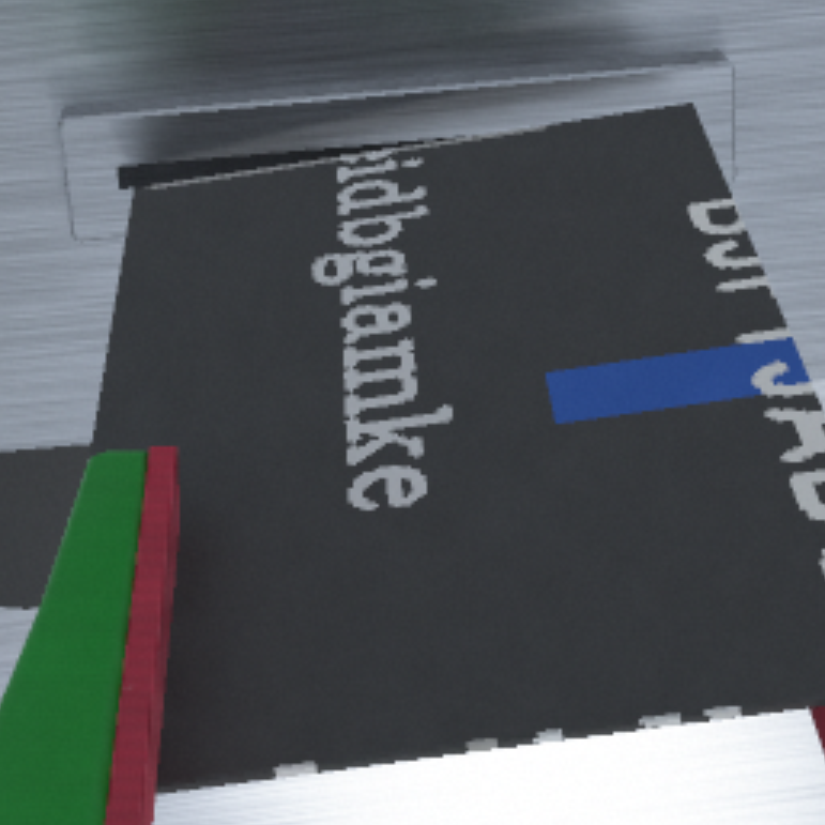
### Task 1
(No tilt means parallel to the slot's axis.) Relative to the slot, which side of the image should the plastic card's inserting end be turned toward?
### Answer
Left

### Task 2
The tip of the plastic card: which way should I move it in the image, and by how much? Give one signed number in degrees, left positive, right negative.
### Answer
4°

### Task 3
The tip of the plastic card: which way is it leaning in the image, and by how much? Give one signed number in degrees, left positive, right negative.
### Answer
-4°

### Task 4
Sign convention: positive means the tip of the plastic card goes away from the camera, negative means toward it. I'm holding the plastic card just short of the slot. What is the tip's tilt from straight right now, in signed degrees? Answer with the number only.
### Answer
-6

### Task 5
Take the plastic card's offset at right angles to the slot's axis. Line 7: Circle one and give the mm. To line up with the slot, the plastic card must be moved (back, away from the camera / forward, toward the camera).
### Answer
Back, away from the camera, 1.4 mm

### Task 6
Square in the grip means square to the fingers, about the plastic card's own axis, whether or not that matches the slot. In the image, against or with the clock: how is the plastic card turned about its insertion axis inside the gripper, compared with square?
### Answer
against the clock

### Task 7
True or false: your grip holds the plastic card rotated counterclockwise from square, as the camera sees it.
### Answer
True

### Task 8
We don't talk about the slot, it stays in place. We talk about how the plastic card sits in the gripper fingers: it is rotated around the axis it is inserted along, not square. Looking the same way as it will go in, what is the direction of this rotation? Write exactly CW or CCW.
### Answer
CCW

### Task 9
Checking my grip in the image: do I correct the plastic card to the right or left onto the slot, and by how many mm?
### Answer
Left, 1.1 mm

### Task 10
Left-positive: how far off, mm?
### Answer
-1.1 mm

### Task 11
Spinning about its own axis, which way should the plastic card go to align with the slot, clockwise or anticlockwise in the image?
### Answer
It should go clockwise.

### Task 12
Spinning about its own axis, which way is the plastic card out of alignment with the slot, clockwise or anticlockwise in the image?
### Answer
It's out anticlockwise.

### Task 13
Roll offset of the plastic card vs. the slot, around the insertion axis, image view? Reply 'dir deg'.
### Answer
ccw 5
